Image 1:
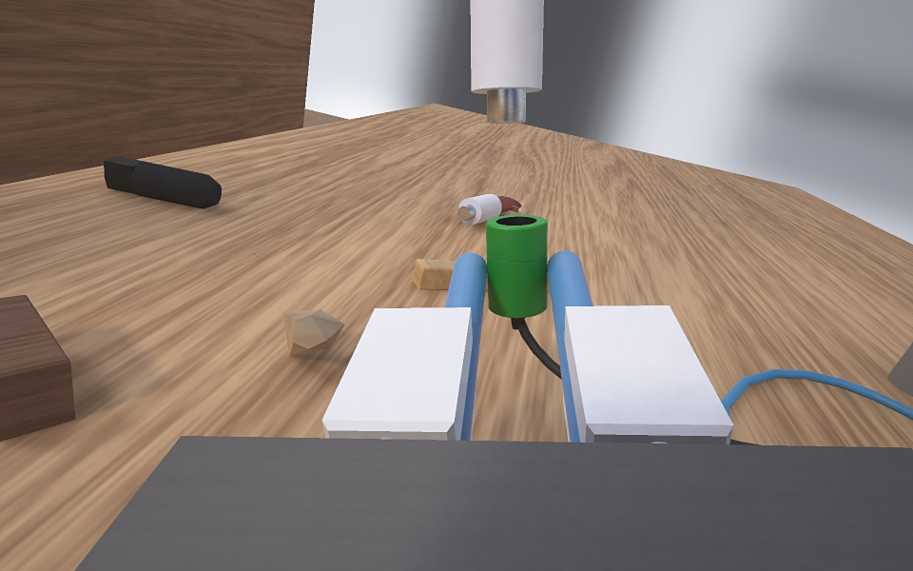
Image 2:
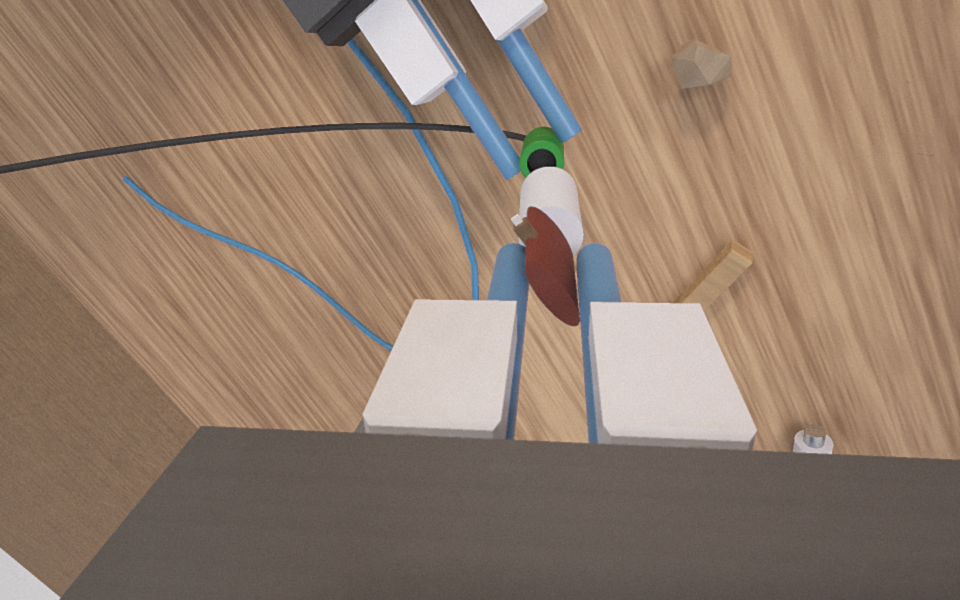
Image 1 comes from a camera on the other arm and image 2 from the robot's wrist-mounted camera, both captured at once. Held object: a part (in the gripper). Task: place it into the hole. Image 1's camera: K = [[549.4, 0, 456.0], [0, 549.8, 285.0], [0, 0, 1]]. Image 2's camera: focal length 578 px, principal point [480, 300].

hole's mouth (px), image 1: [516, 221]
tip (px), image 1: [506, 122]
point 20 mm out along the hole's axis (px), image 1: [515, 141]
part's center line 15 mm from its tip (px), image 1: [506, 57]
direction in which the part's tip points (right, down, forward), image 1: [0.02, 0.97, 0.24]
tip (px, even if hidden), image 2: [548, 184]
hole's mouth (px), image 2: [541, 163]
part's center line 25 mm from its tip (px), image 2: [549, 218]
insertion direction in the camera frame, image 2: [0.12, -0.47, 0.87]
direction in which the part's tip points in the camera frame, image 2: [0.08, -0.55, 0.83]
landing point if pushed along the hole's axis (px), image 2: [549, 163]
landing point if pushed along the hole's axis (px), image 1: [508, 219]
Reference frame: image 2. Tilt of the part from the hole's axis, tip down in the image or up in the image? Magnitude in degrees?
up, 5°
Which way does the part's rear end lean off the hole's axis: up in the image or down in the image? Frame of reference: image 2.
down
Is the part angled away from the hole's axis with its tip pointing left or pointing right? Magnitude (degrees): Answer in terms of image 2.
left, 2°
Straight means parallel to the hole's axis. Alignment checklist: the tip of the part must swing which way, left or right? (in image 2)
right
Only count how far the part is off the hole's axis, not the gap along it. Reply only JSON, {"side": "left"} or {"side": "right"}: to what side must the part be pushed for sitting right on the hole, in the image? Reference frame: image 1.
{"side": "right"}
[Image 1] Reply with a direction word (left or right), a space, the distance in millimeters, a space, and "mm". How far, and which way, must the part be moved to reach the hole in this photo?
right 2.1 mm
